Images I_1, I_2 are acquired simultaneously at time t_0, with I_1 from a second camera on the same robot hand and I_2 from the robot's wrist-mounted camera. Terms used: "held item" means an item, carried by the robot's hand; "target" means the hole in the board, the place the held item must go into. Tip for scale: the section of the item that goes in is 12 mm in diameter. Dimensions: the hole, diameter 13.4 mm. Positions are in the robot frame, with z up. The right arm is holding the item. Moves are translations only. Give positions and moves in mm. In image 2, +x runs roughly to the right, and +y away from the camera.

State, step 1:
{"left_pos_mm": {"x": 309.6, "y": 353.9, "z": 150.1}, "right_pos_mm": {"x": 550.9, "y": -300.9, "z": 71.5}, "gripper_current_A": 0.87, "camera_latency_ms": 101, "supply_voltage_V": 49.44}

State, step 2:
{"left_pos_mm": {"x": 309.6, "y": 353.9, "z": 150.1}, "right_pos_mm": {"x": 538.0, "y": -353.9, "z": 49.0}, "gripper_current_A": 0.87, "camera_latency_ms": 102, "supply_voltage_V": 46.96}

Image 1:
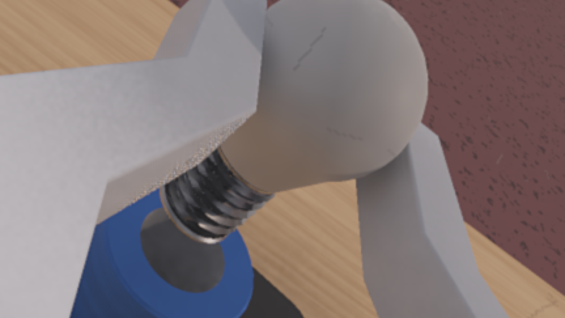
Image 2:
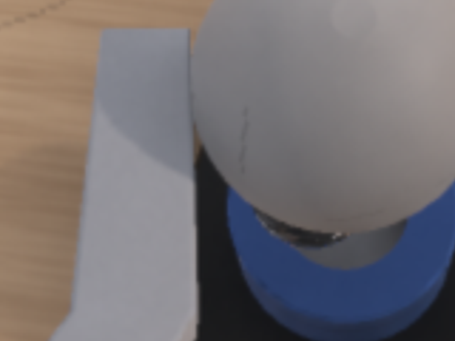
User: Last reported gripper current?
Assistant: 0.87 A

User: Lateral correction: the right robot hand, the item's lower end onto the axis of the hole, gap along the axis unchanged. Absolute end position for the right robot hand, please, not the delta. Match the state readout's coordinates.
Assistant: {"x": 541.4, "y": -353.2, "z": 49.0}
